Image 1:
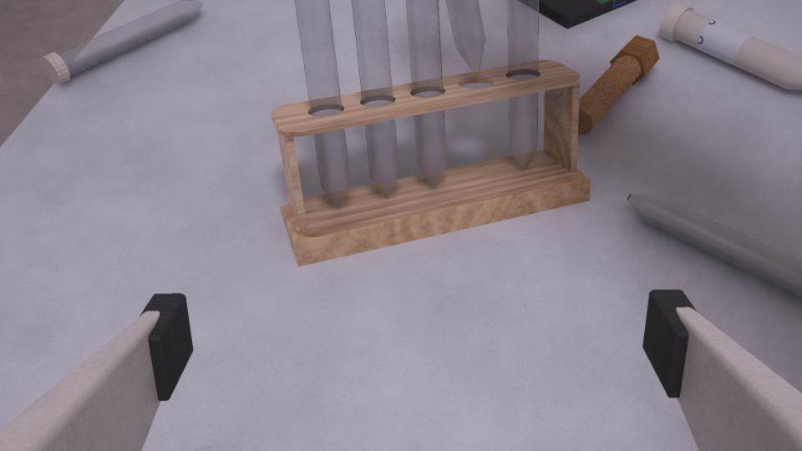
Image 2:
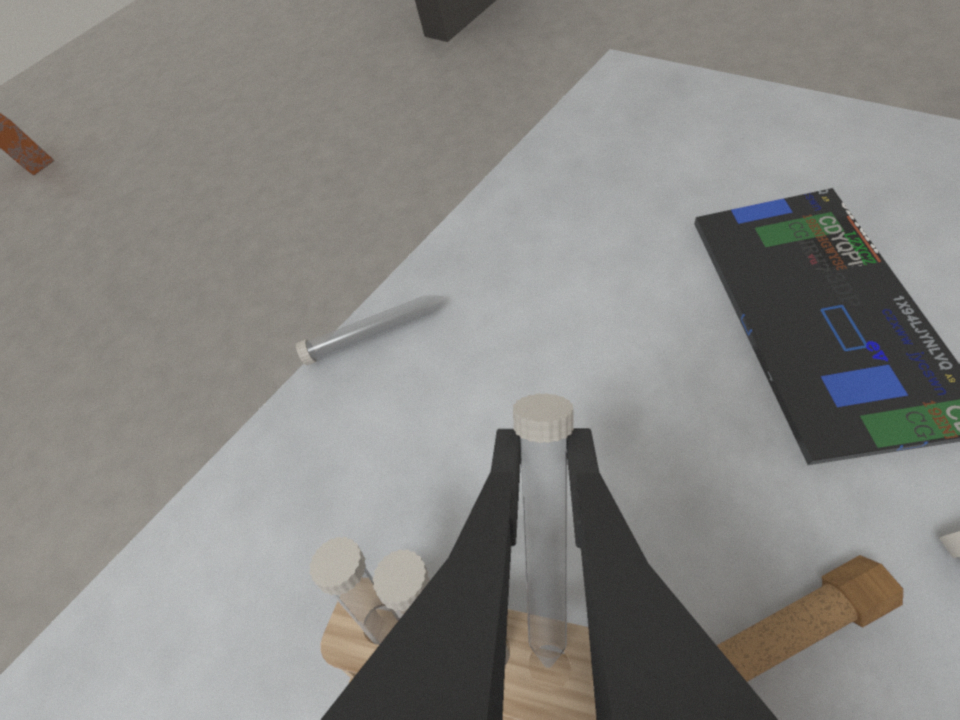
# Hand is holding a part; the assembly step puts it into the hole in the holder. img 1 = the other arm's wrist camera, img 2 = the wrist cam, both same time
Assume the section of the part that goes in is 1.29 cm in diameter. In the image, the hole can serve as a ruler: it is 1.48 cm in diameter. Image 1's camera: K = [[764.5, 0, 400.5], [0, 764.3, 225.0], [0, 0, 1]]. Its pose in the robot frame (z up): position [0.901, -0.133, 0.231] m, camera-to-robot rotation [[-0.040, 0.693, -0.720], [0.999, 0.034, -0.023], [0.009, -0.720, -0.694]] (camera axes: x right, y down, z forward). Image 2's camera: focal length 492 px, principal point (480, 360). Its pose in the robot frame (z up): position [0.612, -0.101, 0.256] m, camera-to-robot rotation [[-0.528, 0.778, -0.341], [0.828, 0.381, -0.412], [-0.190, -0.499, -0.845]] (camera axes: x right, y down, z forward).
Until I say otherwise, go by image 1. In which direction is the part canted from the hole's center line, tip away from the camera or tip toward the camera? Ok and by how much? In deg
18.9° toward
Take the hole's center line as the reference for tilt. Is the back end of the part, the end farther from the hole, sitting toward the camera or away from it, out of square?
Away from it
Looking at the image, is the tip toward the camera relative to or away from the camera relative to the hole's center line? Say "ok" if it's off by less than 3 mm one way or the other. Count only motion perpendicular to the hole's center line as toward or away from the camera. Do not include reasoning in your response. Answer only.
ok
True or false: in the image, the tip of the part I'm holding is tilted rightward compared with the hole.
True
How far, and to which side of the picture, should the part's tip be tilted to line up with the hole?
10.0° to the left
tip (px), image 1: (476, 70)
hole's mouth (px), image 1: (476, 83)
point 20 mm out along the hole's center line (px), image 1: (474, 36)
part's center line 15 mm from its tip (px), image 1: (468, 34)
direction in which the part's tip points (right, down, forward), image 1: [0.22, 0.96, 0.15]
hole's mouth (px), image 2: (549, 665)
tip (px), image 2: (548, 663)
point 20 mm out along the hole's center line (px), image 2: (547, 647)
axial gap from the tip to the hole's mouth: 6 mm
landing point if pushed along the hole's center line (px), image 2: (548, 668)
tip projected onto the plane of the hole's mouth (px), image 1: (476, 83)
